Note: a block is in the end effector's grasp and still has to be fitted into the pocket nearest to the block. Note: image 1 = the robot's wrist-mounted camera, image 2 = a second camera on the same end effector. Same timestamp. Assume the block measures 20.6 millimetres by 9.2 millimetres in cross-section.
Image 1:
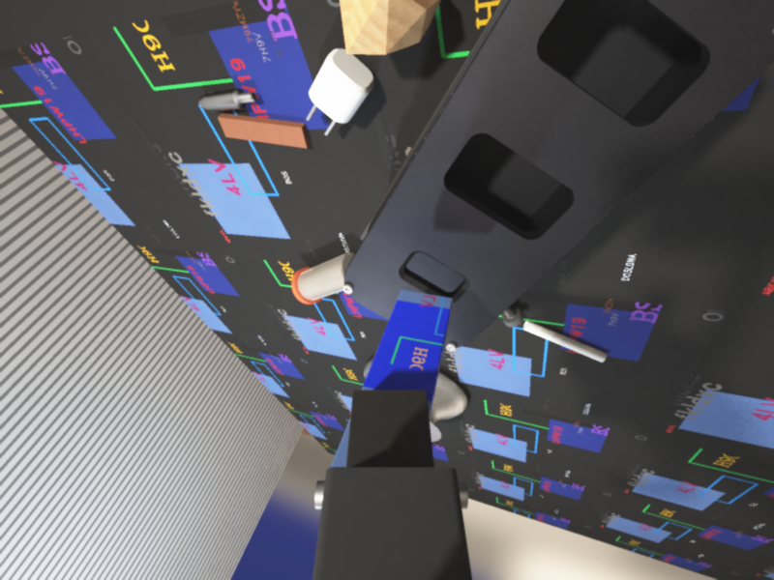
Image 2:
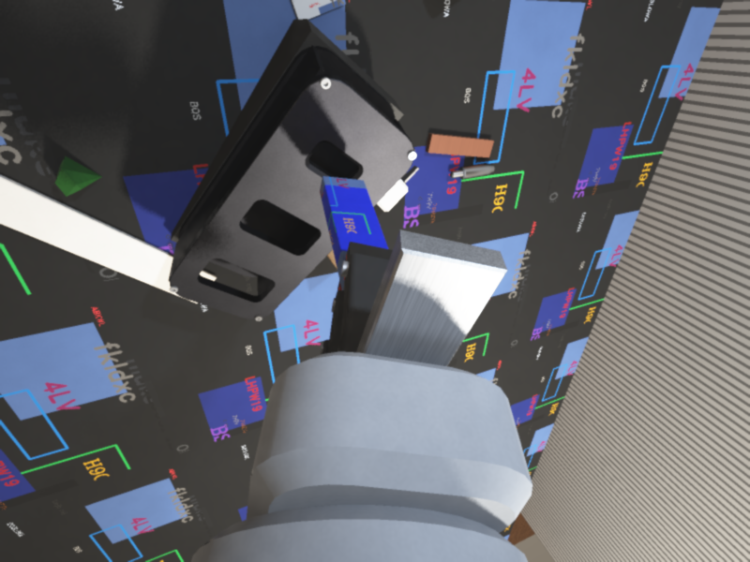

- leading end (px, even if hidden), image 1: (426, 302)
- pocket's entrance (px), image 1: (433, 278)
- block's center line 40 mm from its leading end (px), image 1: (404, 375)
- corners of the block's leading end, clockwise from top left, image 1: (402, 290), (451, 298), (449, 314), (402, 306)
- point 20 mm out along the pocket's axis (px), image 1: (427, 308)
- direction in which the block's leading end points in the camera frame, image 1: [0.25, -0.56, 0.79]
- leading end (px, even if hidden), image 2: (341, 185)
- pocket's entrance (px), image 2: (334, 166)
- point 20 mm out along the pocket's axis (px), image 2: (340, 187)
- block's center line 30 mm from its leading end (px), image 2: (353, 225)
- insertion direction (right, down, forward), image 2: [-0.21, -0.70, 0.68]
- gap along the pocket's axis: 17.1 mm
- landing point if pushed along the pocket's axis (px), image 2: (336, 167)
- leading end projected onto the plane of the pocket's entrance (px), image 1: (431, 277)
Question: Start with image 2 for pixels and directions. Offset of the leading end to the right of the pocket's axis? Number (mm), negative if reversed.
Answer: 0.7
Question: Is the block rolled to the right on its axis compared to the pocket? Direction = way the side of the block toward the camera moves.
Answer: no
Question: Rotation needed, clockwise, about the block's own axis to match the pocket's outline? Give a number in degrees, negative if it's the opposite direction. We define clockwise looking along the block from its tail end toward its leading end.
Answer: 28.0
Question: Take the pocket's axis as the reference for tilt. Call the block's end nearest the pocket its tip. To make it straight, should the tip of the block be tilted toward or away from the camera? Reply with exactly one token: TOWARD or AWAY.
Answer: AWAY
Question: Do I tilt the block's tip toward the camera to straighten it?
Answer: No.
